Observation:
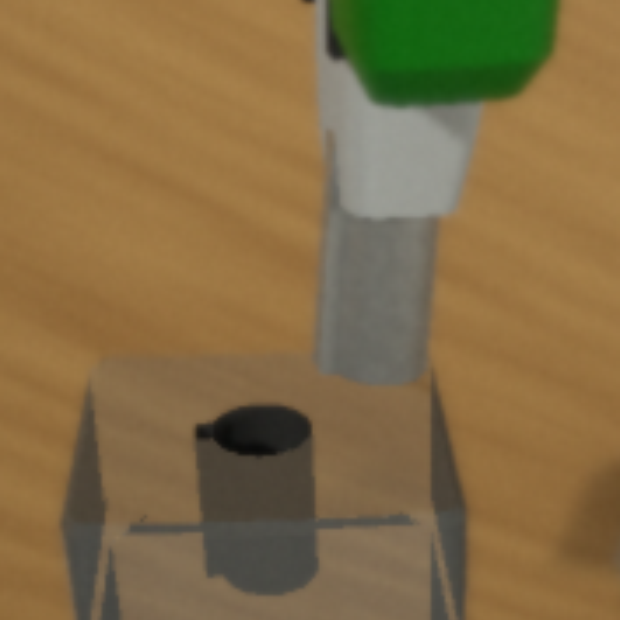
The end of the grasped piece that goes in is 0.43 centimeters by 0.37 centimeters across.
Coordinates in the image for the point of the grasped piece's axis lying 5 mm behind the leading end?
(387, 241)
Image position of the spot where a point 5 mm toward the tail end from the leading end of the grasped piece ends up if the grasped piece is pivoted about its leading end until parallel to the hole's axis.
(376, 245)
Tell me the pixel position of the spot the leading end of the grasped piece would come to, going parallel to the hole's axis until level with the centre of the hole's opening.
(379, 430)
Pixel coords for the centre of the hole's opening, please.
(261, 429)
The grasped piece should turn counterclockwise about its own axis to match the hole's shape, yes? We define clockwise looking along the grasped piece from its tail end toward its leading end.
No
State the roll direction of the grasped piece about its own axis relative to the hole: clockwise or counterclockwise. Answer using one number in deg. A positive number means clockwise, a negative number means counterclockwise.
-14
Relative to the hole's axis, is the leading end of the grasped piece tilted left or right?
Left
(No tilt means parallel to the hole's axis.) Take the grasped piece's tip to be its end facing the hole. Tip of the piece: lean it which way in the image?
Right
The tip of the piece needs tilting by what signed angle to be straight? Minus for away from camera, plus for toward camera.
-5°
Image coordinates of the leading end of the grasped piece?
(378, 366)
